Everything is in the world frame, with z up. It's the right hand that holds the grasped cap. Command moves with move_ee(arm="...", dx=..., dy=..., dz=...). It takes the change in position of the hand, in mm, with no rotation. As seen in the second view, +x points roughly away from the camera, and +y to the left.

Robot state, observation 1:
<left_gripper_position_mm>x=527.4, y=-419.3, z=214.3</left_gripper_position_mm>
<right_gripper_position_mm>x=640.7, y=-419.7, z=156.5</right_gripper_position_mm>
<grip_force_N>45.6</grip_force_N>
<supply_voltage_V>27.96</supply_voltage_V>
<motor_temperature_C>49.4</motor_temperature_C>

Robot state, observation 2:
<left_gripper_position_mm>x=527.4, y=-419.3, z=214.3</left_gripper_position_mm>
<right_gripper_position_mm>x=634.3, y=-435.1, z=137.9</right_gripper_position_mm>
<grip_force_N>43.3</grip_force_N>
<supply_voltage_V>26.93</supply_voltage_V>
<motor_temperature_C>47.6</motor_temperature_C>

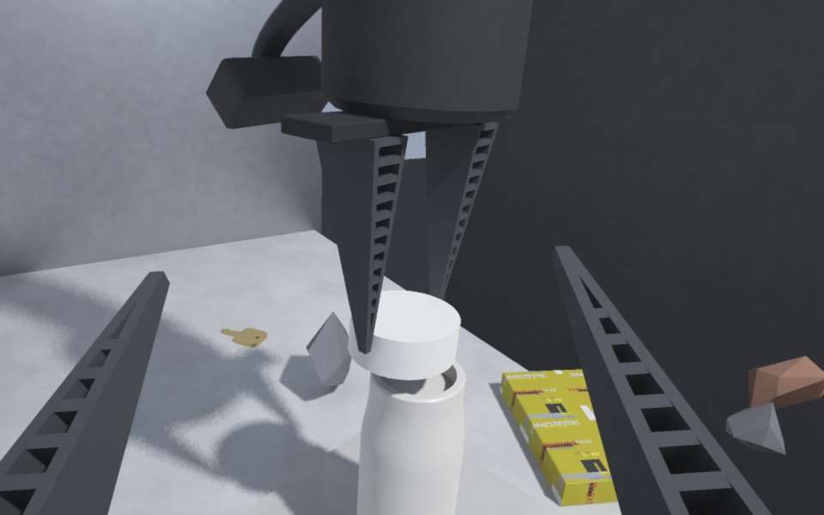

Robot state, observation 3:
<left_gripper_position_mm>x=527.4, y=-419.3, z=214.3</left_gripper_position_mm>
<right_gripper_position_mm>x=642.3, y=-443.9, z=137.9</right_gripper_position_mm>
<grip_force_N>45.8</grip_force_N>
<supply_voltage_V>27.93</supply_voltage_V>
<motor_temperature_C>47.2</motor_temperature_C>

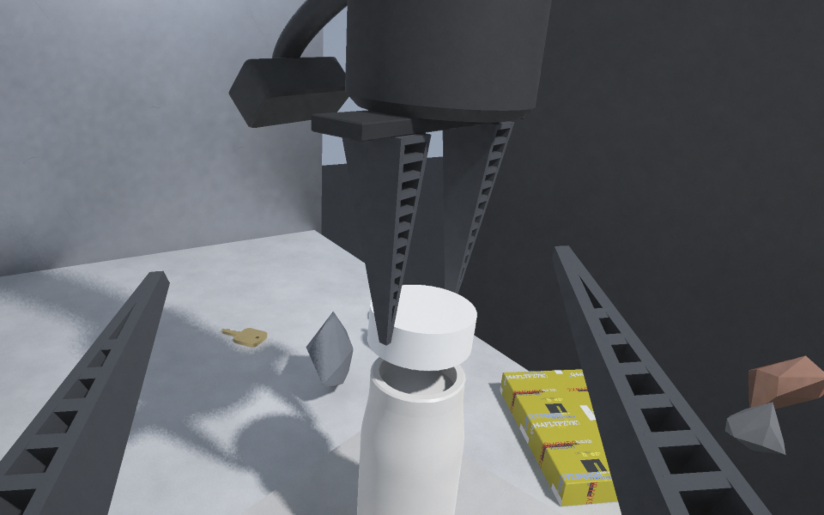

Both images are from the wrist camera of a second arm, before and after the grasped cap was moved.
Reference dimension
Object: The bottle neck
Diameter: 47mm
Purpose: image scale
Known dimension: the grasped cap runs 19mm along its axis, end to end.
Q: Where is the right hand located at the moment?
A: x=642.3, y=-443.9, z=137.9
